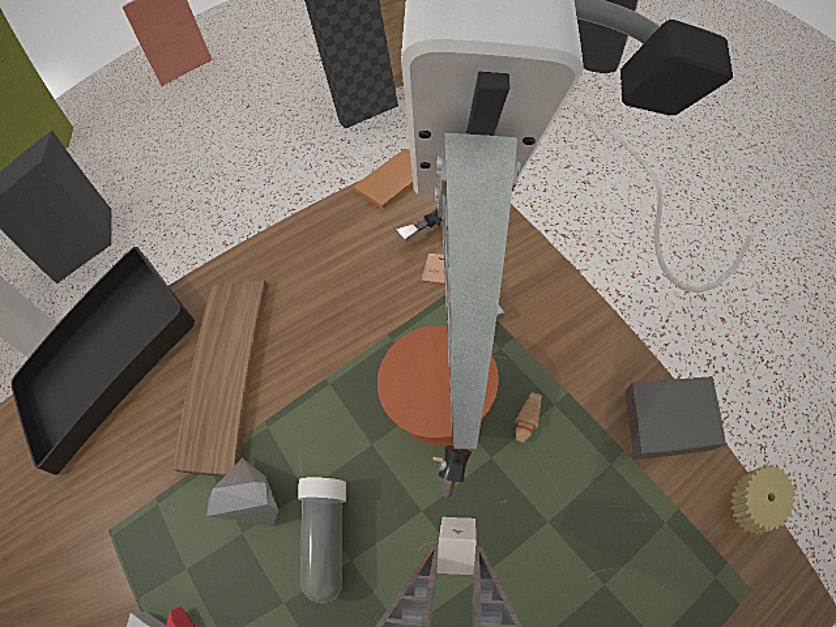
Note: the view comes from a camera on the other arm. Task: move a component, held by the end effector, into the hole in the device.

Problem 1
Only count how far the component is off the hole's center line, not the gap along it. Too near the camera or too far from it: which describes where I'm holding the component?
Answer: Too far from it.
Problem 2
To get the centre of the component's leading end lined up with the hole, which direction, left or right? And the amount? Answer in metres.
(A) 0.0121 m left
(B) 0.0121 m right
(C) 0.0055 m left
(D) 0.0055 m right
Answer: D
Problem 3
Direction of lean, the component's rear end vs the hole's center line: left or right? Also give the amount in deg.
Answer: 10 degrees right
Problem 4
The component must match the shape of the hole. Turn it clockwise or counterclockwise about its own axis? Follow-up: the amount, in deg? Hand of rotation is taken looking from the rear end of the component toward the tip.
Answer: Can't tell exactly from this view: probably between 22 degrees clockwise and 31 degrees counterclockwise. A closer look or another angle would help.
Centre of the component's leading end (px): (446, 496)
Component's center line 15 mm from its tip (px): (454, 463)
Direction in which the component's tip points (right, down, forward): [-0.22, 0.97, -0.05]
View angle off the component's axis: 70 degrees
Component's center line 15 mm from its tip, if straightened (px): (448, 462)
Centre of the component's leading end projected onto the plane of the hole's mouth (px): (445, 521)
